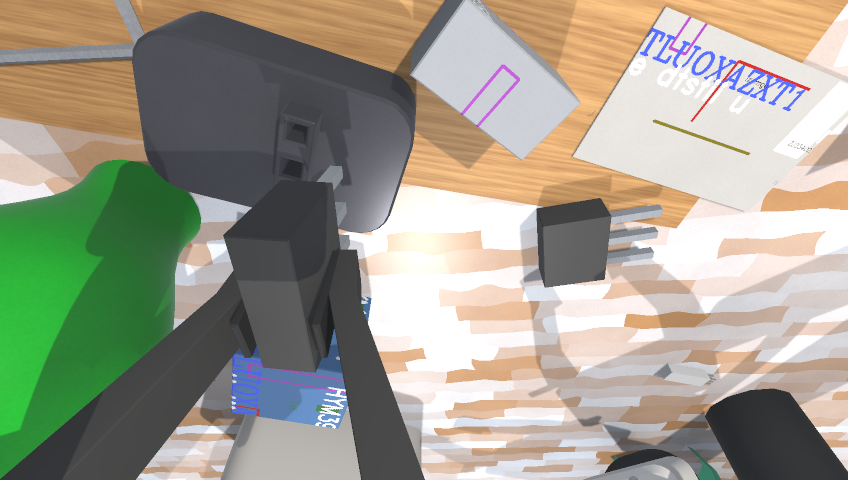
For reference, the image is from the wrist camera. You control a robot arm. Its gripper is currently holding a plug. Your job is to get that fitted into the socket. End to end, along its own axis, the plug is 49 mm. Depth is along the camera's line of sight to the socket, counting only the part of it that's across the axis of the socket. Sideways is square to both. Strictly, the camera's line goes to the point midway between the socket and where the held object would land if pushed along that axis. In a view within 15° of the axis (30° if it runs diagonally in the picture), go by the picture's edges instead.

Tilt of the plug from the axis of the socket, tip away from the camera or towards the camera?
Away
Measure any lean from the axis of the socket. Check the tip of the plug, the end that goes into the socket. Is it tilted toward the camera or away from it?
Away from it
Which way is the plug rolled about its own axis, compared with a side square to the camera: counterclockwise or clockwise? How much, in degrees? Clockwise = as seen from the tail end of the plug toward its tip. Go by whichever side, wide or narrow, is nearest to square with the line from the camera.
34° counterclockwise
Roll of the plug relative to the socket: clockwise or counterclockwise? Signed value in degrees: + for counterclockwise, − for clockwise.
+18
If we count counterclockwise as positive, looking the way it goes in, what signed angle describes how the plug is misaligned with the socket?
18°
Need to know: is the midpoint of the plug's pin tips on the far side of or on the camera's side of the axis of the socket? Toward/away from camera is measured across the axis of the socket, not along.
Far side
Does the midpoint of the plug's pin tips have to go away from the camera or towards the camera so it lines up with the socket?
Towards
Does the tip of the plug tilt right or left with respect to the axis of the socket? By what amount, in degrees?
9° right
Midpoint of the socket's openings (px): (291, 169)
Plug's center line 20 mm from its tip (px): (319, 240)
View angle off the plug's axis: 33°
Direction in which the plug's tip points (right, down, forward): [0.11, -0.52, 0.84]
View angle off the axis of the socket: 35°
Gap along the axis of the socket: 3.8 mm
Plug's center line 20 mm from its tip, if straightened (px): (328, 248)
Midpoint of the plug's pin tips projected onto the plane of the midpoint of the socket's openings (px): (342, 200)
